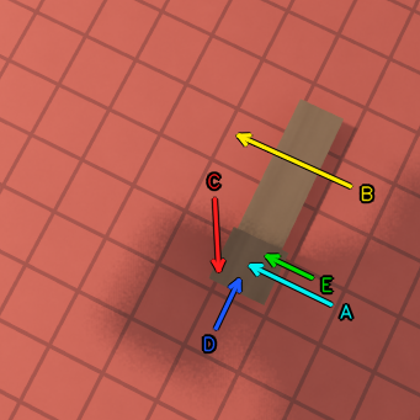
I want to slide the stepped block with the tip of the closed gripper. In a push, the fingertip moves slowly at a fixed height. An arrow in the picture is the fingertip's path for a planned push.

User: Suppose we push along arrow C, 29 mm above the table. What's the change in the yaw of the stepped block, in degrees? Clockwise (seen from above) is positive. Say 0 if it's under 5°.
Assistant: -12
